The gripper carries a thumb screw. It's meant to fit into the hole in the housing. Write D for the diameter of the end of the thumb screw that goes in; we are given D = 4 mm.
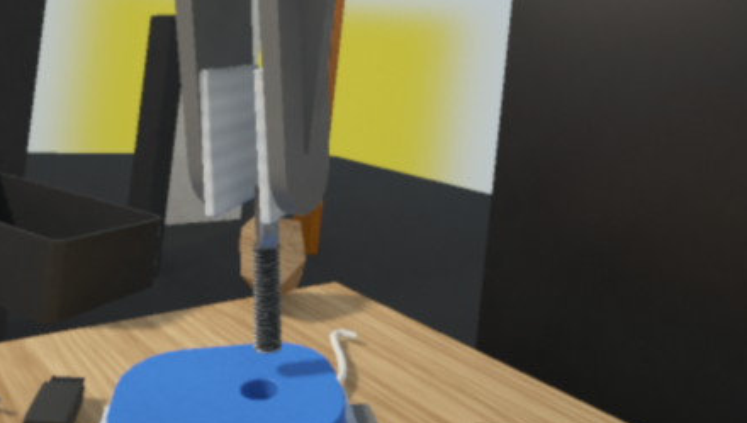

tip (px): (267, 348)
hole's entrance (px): (260, 388)
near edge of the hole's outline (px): (260, 399)
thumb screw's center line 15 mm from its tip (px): (266, 237)
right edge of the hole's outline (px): (279, 387)
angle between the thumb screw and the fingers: 8 deg
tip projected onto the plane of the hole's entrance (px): (268, 371)
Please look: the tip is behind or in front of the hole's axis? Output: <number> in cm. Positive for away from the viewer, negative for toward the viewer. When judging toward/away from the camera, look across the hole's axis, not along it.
0.4
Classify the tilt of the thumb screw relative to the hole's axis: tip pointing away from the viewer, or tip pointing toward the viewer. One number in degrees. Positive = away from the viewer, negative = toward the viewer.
-6
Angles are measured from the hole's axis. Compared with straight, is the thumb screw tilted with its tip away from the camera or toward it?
It's tilted with its tip toward the camera.
